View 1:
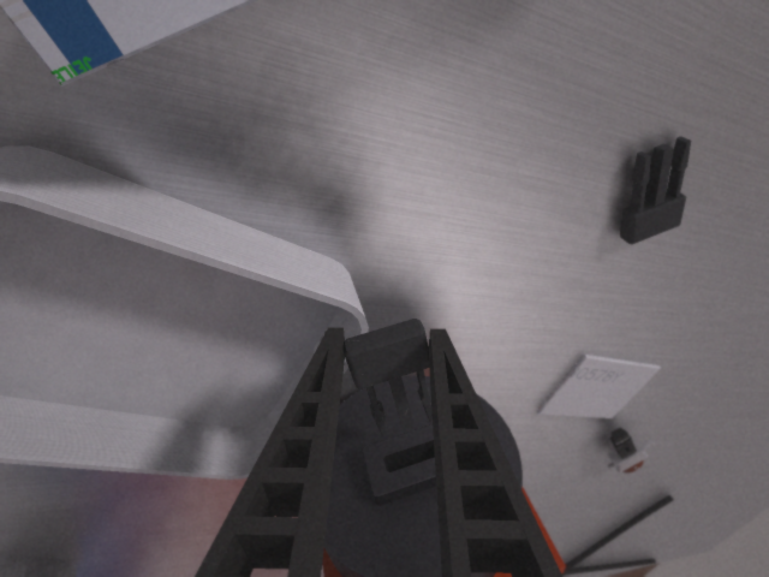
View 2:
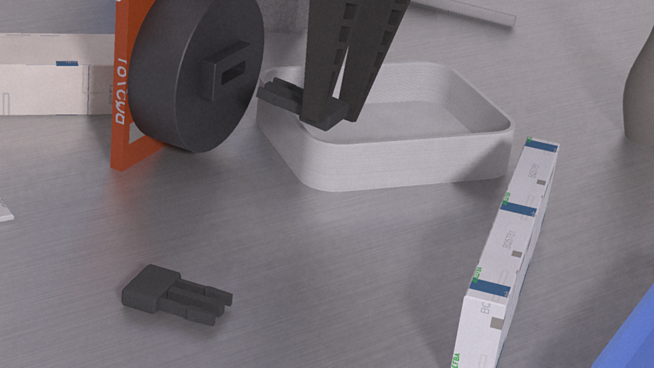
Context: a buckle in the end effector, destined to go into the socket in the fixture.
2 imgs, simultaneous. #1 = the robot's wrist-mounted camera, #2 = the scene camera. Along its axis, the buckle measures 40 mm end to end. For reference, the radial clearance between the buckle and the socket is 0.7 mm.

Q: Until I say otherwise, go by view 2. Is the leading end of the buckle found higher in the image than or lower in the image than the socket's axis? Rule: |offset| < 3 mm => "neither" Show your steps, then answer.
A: Tip at [265, 86], socket at [233, 72]
Gap along the axis ≈ 18.5 mm
Pushed straight in, it lands at [233, 76]
Its miss has a component of 3.9 px toward the bottom of the picture
Scale that way ≈ 2.03 px/mm
Offset = 3.9 / 2.03 = 1.9 mm
=> neither
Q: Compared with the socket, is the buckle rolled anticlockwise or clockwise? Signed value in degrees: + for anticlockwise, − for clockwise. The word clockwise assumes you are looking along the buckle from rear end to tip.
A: -3
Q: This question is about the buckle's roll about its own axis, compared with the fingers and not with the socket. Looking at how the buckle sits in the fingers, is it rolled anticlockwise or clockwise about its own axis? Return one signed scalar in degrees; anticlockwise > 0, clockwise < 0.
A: +13
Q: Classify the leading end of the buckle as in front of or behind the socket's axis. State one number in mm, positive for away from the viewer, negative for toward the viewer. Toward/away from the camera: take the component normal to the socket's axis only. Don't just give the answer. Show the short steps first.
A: View 2: tip at [265, 86], socket at [233, 72]
View 1: tip at [407, 422], socket at [413, 455]
Let g be the gap along the axis, d the offset away from view 2's camera, and s the offset downward in view 2
s ≈ 1.9 mm
In view 2 it looks 16.9 mm out along the axis: 0.89 g + 0.46 d = 16.9
In view 1 it looks -0.5 mm across the axis (right is positive): -0.96 d + 0.27 s = -0.5
Solving: g = 18.4 mm, d = 1.1 mm
=> +1.1
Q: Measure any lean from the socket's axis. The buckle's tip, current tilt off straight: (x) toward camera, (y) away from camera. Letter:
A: x
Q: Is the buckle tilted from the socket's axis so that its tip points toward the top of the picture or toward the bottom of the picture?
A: Up
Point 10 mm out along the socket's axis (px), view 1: [411, 440]
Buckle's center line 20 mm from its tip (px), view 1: [395, 382]
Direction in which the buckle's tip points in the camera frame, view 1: [0.20, 0.81, 0.54]
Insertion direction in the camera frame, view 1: [0.12, 0.76, 0.64]
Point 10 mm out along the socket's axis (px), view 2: [251, 78]
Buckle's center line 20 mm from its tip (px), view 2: [301, 102]
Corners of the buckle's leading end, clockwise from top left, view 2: [258, 87], [275, 76], [273, 86], [255, 97]
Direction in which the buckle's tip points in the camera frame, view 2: [-0.88, -0.39, 0.27]
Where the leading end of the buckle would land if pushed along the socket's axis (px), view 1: [411, 450]
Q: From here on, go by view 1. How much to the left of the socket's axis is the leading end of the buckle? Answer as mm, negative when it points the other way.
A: +0.5
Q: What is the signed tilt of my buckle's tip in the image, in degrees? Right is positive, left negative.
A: 4°
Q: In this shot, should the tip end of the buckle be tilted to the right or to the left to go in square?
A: It should be tilted to the left.
